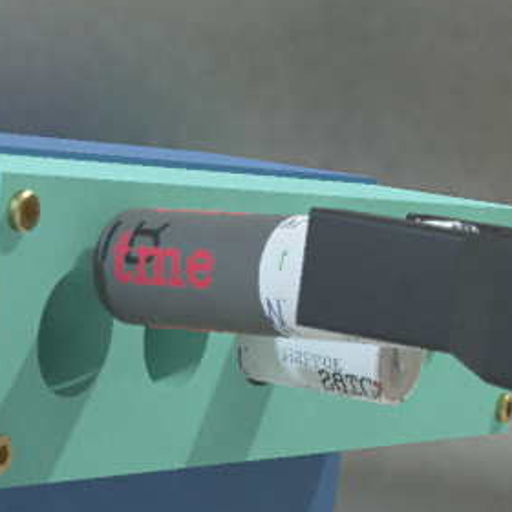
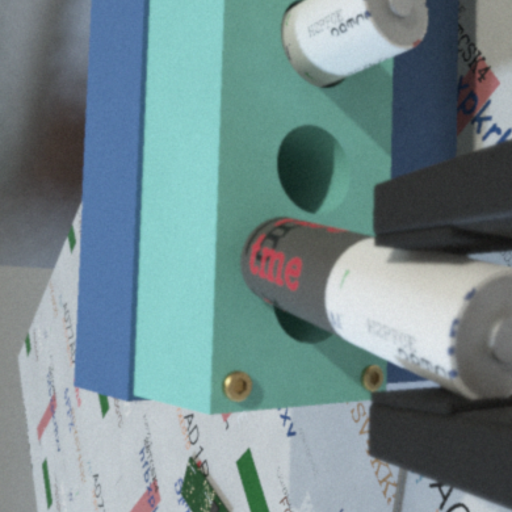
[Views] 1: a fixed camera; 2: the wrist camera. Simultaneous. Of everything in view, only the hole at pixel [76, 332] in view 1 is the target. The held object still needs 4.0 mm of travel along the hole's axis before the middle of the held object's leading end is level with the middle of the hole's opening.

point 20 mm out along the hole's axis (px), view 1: x=186, y=353
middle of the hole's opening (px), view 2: x=311, y=298
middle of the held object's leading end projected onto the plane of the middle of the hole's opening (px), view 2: x=270, y=260

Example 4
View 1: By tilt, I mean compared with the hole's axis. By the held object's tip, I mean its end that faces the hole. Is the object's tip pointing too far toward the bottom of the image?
Yes

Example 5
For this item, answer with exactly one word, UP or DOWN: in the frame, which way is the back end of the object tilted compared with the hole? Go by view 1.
UP
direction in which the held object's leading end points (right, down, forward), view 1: [-0.80, -0.09, 0.59]
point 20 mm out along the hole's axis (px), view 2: x=369, y=297

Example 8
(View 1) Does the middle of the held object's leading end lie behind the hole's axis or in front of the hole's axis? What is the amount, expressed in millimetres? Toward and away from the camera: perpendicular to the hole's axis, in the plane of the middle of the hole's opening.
behind, 6.6 mm

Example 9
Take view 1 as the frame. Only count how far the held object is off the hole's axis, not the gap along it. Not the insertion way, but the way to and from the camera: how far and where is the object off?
6.6 mm too far from the camera
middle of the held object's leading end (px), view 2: x=280, y=259
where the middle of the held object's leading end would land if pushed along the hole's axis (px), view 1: x=112, y=262
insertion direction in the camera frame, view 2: [-0.68, 0.03, 0.74]
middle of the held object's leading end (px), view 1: x=133, y=266

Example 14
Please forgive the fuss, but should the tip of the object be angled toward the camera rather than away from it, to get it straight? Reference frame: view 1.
Yes

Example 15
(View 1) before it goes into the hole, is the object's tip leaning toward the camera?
no
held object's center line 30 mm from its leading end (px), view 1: x=276, y=275

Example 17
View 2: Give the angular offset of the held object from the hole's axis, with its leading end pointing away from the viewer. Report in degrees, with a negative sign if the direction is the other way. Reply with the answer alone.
7
